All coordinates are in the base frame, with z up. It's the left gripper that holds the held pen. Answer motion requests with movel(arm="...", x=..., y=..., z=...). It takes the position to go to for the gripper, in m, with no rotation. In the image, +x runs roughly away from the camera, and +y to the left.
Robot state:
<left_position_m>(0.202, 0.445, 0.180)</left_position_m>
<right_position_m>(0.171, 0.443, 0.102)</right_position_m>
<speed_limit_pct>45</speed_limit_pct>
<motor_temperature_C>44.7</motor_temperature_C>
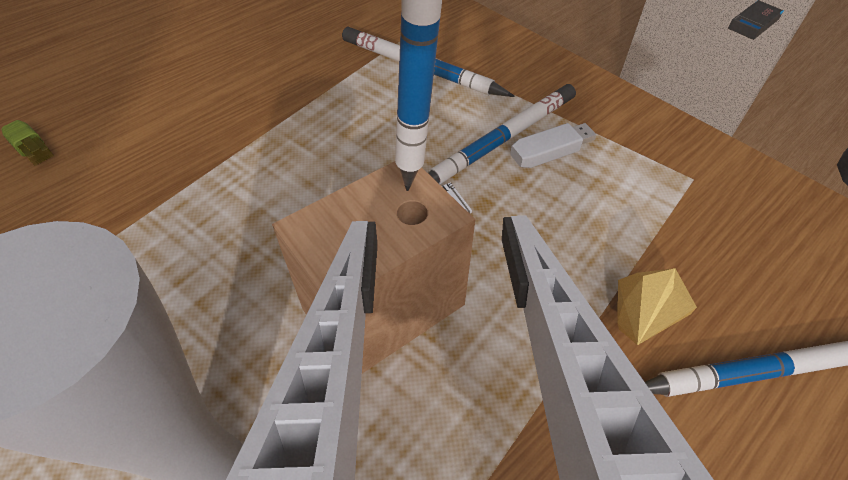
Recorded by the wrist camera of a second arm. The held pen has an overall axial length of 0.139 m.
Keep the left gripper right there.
movel(arm="left", x=0.202, y=0.445, z=0.180)

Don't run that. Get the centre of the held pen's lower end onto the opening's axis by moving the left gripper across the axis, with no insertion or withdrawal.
movel(arm="left", x=0.199, y=0.443, z=0.180)
